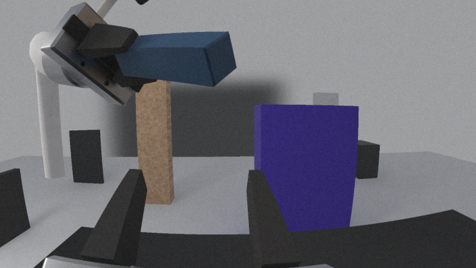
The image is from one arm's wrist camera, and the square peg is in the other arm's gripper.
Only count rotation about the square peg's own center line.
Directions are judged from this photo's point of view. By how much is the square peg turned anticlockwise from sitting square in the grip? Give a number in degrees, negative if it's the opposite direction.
-25.2

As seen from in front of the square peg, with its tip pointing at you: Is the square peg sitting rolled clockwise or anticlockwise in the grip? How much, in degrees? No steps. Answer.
25.2 degrees clockwise
